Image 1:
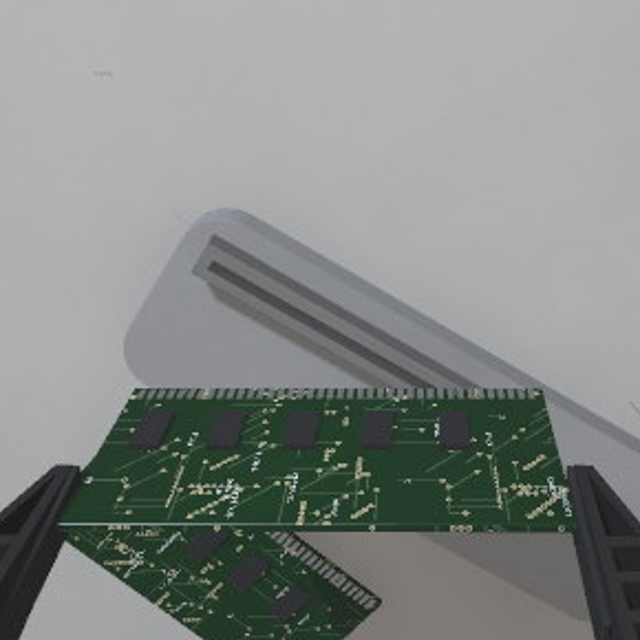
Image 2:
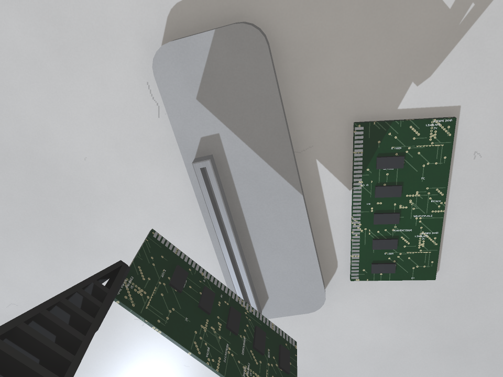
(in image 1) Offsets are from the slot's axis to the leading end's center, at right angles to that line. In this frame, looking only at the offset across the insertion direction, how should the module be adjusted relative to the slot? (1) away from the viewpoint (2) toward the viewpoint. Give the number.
1

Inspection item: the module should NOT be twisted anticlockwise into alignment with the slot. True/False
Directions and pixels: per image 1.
True

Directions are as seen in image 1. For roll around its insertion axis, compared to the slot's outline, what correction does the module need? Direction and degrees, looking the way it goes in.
Clockwise 33°

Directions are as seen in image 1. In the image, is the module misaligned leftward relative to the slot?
Yes
